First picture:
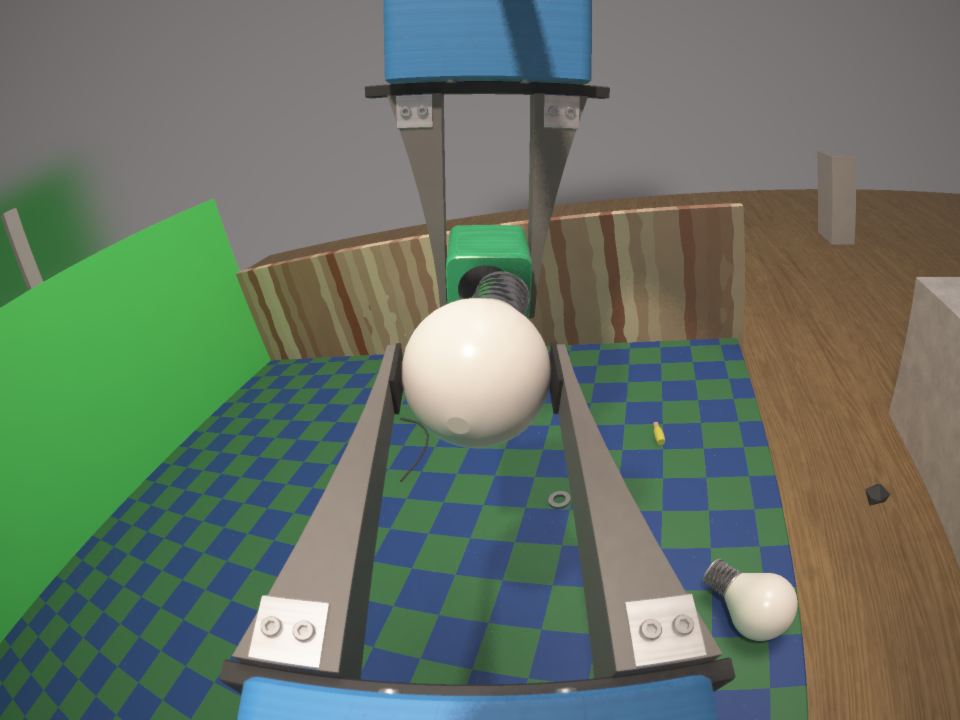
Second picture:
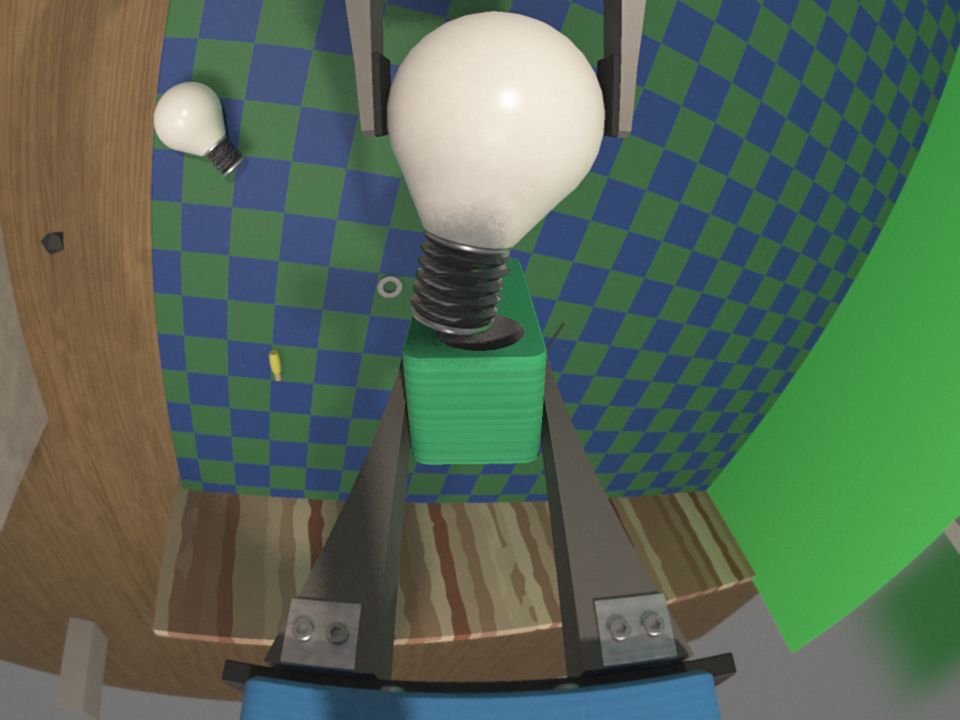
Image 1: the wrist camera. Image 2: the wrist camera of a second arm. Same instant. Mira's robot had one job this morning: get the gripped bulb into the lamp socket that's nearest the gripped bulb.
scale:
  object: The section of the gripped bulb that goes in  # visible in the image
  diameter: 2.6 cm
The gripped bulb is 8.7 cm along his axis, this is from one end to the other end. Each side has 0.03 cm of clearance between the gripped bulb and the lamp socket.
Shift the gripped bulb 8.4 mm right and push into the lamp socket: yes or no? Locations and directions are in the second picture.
No. Tilt the gripped bulb's tail end 12.7° left, pivoting on its leading end. Then make that move, and guide it straight in.
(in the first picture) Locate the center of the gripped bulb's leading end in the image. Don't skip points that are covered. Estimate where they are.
(503, 293)
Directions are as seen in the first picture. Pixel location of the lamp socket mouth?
(485, 289)
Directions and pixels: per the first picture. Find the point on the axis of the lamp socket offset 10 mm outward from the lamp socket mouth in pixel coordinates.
(485, 300)
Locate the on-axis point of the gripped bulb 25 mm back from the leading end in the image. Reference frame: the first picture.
(493, 323)
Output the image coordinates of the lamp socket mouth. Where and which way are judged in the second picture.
(479, 330)
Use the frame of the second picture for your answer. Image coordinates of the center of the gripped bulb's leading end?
(451, 316)
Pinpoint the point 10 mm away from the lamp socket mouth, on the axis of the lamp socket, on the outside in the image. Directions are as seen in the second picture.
(479, 299)
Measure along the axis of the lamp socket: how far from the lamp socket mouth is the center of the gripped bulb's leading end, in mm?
4.9 mm
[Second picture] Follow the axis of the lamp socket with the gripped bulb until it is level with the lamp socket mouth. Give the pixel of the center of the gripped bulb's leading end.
(451, 331)
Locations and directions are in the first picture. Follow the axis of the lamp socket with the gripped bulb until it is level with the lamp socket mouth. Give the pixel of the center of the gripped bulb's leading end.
(502, 288)
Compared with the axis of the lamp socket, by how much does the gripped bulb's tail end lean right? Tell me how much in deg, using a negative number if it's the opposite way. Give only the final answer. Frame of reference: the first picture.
-12.7
